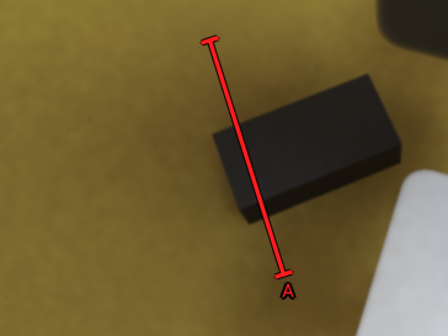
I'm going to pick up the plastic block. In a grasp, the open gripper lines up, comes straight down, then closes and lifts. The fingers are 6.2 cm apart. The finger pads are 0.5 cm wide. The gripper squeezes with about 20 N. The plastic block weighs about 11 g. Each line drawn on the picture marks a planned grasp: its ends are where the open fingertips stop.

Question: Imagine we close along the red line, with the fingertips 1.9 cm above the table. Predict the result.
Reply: The fingers miss it, and close on air.
